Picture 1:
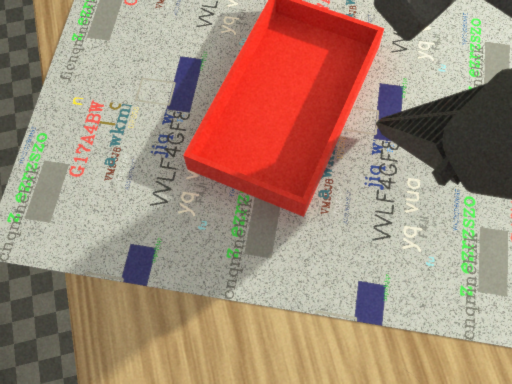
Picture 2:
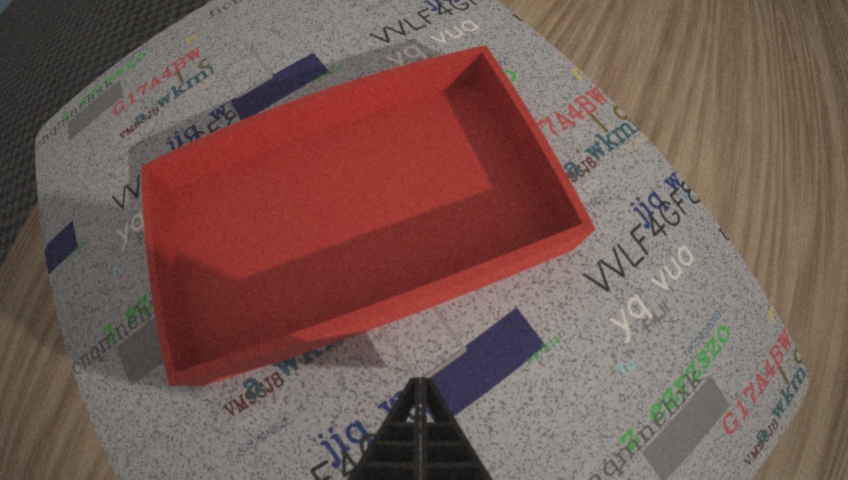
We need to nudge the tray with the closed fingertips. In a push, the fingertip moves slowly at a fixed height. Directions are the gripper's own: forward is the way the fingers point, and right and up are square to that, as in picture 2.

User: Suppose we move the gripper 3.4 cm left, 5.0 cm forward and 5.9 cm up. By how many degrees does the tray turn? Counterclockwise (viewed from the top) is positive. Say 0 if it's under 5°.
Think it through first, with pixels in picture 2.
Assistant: The push goes from (420, 389) to (335, 181).
In picture 2, it goes mostly up.
The center of mass is at (345, 208). Projected to the push's height, it's at (341, 200).
The push's line passes through the center of mass.
Pushing up, through the center of mass, slides it with almost no turn.
Answer: 0
